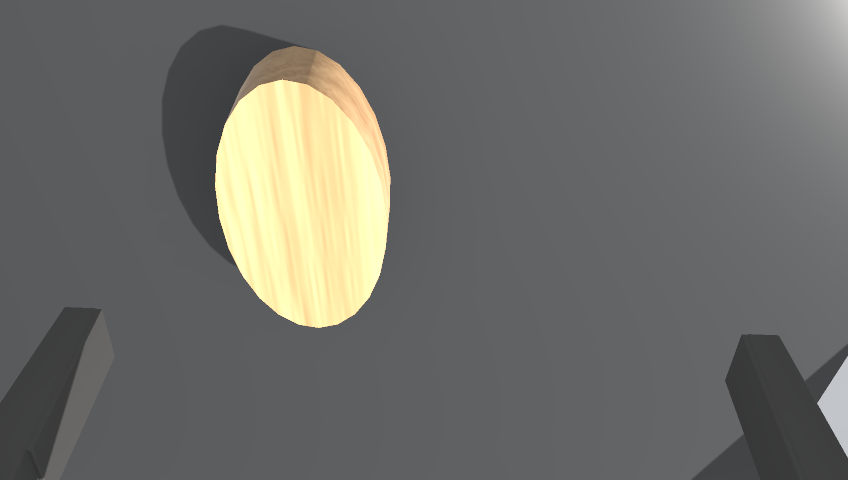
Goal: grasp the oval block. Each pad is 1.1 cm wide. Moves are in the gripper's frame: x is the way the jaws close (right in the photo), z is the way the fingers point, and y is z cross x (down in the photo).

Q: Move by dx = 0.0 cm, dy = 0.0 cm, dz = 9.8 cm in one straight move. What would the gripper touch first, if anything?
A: Nothing

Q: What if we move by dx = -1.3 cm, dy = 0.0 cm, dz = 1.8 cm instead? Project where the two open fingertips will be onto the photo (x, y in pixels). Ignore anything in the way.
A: (70, 262) and (636, 285)

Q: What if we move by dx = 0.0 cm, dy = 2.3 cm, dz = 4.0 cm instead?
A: (188, 282) and (657, 301)

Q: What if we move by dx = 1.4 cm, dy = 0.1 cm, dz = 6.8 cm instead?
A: (265, 135) and (711, 153)

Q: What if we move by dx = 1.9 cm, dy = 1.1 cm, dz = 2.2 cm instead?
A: (254, 298) and (787, 319)

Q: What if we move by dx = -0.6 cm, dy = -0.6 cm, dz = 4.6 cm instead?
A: (147, 156) and (652, 176)

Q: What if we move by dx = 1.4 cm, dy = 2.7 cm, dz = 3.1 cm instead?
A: (244, 326) and (724, 345)
